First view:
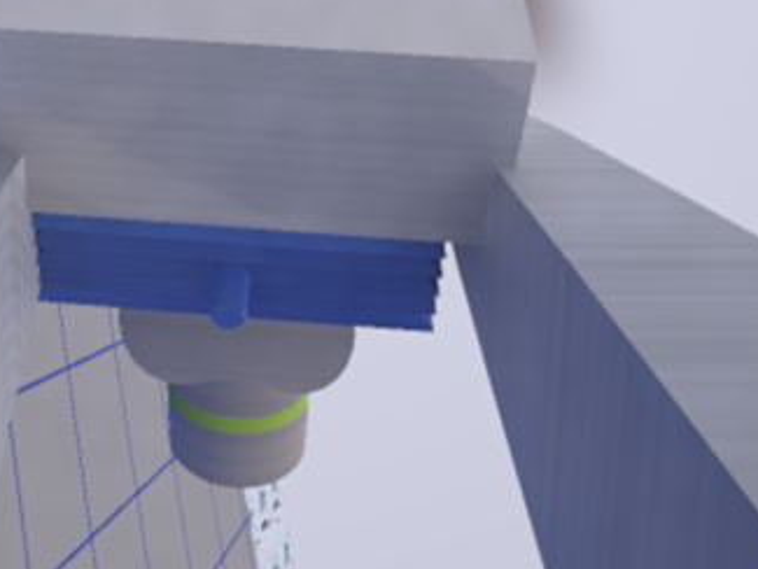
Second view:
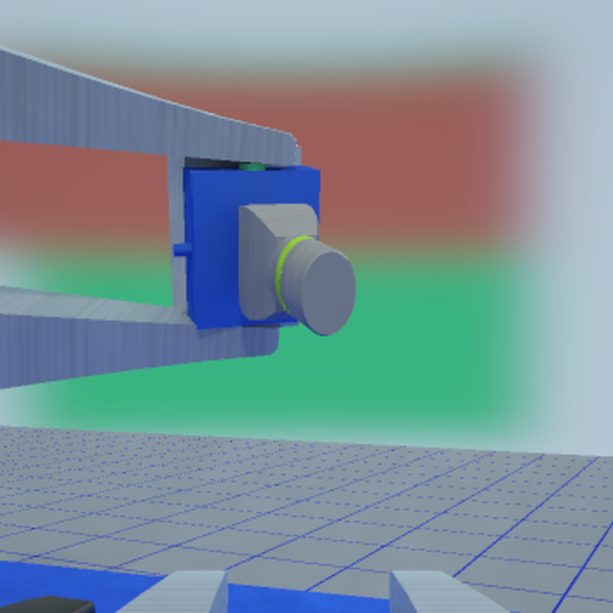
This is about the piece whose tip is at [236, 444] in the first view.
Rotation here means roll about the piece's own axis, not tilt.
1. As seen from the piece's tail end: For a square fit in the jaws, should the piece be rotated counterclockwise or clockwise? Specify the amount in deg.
Counterclockwise, 5°
